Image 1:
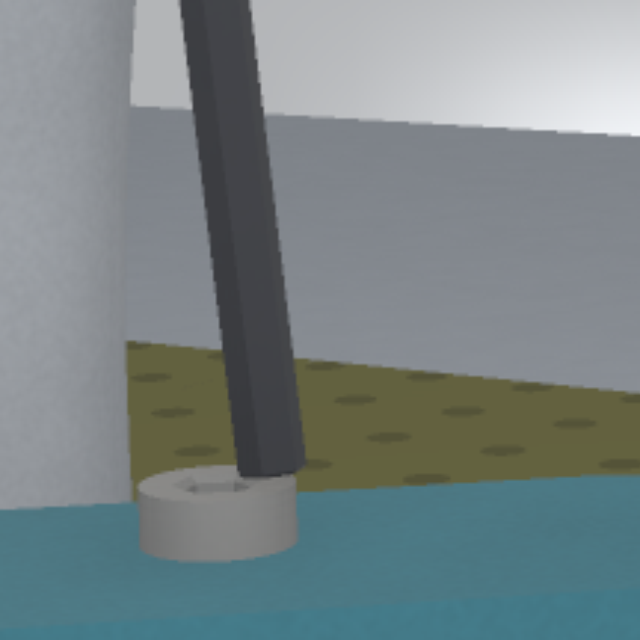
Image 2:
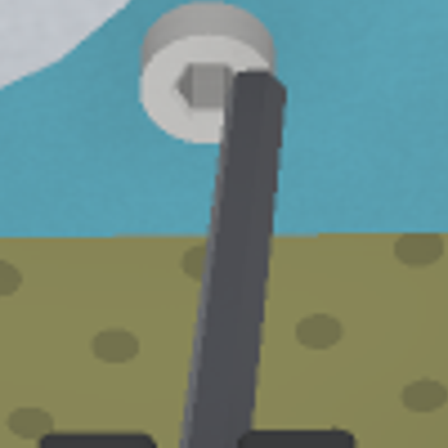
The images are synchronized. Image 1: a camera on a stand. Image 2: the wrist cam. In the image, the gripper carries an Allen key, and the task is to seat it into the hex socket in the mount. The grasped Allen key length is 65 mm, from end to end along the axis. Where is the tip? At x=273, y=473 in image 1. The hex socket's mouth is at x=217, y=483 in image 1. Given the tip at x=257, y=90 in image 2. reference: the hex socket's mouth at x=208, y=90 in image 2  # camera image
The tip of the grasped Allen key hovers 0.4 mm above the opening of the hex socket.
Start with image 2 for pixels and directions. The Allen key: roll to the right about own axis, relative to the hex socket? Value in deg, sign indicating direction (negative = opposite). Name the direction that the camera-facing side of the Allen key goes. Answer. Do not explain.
-9
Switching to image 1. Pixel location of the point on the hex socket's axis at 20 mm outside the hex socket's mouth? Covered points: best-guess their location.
x=206, y=187
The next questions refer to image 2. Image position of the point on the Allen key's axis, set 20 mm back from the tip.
x=238, y=250
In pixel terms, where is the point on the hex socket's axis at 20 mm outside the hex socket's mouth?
x=208, y=268
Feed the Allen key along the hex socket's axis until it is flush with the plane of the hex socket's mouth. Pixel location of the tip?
x=257, y=87
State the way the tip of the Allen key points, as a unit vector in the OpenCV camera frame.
[0.06, -0.72, 0.69]
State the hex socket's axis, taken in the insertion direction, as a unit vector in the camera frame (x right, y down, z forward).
[-0.02, -0.77, 0.63]
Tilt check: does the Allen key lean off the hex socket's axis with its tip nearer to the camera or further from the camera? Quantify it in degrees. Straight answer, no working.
further, 5 degrees
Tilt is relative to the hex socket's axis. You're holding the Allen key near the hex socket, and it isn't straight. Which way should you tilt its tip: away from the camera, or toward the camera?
toward
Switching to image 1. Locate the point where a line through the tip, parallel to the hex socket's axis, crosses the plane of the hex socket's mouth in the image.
x=273, y=479
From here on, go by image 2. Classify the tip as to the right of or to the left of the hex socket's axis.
right
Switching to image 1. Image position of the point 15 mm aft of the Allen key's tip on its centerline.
x=245, y=252
